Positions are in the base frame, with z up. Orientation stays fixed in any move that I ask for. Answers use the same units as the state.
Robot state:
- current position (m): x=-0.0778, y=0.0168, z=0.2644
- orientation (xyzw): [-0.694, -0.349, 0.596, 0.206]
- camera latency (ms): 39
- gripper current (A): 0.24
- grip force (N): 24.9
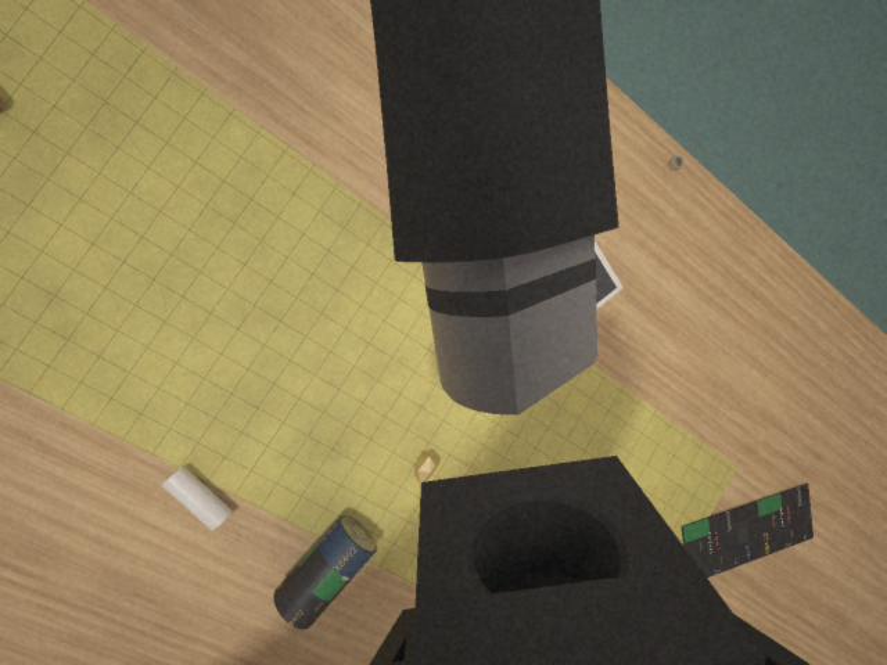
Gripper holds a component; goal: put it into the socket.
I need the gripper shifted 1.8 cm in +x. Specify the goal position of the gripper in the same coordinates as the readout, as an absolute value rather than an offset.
x=-0.0598, y=0.0168, z=0.2644

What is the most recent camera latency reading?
39 ms
